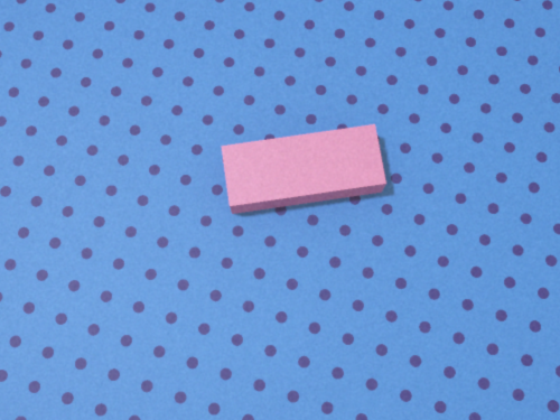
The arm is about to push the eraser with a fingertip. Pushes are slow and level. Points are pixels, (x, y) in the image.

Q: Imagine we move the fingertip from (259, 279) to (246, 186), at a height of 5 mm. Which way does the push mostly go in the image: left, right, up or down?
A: up

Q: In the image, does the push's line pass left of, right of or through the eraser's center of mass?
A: Left of it

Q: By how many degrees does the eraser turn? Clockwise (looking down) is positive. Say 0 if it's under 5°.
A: 17
